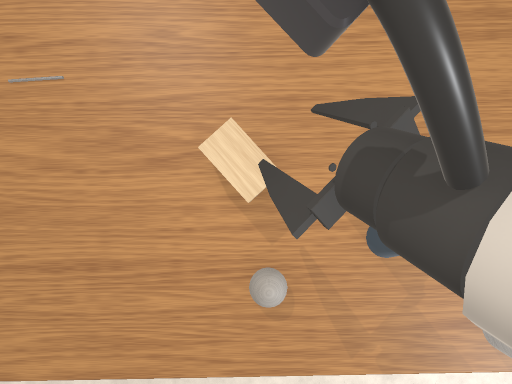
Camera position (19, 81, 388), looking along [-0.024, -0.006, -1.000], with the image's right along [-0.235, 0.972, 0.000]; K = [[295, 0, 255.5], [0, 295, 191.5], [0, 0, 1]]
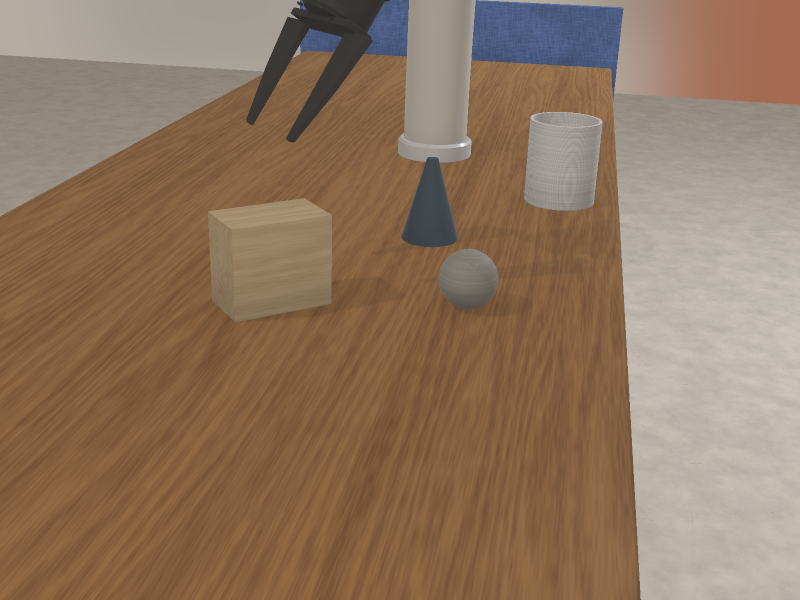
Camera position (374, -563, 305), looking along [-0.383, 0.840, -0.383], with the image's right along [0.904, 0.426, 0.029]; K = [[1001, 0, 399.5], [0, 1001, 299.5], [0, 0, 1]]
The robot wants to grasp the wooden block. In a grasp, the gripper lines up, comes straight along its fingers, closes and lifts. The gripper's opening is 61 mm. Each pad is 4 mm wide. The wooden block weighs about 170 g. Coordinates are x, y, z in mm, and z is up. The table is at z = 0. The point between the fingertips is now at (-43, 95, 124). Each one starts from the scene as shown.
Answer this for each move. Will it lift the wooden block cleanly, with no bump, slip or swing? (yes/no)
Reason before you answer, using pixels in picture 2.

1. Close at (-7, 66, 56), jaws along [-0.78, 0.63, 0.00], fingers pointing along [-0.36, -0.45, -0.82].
Open fingertips: (276, 221) and (304, 245)
Their height above the table: 56 mm
Way in: clear.
The fingers overlap it by 23 mm from their tips.
Width at the pads: 48 mm
Once gripped, the pads press on it head-on.
Weight: about 170 g
Center of mass: (270, 258)
The pads can hold that.
Answer: yes

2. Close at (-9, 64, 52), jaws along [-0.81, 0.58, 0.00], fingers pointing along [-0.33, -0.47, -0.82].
Open fingertips: (270, 225) and (302, 249)
Their height above the table: 52 mm
Way in: clear.
The fingers overlap it by 27 mm from their tips.
Width at the pads: 47 mm
Once gripped, the pads press on it head-on.
Weight: about 170 g
Center of mass: (270, 258)
The pads can hold that.
Answer: yes
